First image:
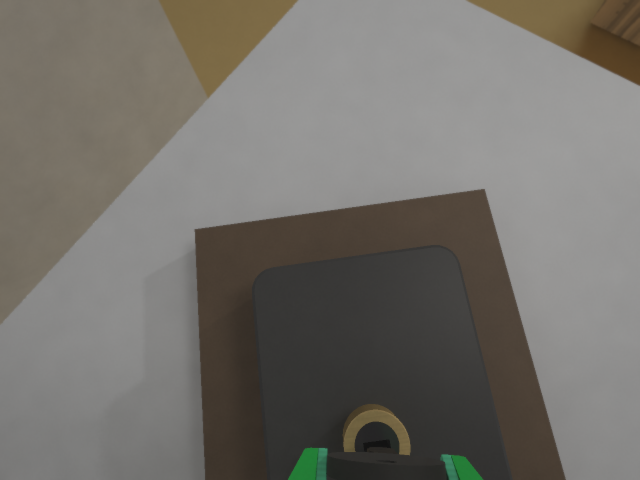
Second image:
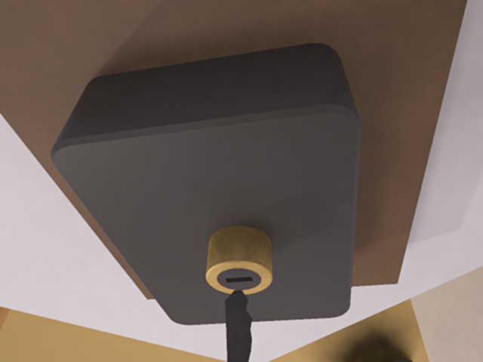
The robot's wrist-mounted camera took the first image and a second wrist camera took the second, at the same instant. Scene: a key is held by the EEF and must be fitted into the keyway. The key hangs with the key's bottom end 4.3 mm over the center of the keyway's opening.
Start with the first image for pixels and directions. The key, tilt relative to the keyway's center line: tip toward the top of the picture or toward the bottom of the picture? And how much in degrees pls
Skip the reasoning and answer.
9° down
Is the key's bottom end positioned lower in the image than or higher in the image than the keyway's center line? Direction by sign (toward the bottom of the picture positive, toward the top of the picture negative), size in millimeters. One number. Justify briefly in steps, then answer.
Tip at [379, 451], keyway at [377, 445]
Gap along the axis ≈ 4.3 mm
Pushed straight in, it lands at [377, 448]
Its miss has a component of 2.1 px toward the bottom of the picture
Scale that way ≈ 3.56 px/mm
Offset = 2.1 / 3.56 = 0.6 mm
Answer: 0.6
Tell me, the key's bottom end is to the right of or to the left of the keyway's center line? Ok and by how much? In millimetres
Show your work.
Tip at [379, 451], keyway at [377, 445]
Gap along the axis ≈ 4.3 mm
Pushed straight in, it lands at [377, 448]
Its miss has a component of 0.5 px right
Scale that way ≈ 3.21 px/mm
Offset = 0.5 / 3.21 = 0.2 mm
Answer: 0.2 mm right
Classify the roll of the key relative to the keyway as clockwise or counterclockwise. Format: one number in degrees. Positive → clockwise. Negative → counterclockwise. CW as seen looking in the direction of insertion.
10
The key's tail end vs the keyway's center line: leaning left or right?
left
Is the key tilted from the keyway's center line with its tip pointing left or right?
right
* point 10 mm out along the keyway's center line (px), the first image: [380, 454]
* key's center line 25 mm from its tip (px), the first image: [382, 460]
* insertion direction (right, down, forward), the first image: [0.04, 0.28, 0.96]
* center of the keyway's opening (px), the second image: [239, 279]
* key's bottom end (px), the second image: [238, 291]
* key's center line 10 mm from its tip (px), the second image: [239, 325]
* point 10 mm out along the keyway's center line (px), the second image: [238, 310]
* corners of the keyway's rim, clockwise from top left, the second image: [225, 278], [251, 276], [252, 280], [226, 282]
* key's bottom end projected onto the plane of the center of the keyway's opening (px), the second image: [238, 278]
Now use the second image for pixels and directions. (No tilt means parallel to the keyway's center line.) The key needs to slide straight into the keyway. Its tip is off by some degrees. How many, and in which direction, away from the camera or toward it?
9 degrees, toward the camera.
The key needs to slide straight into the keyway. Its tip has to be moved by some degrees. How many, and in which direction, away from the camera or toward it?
9 degrees, away from the camera.
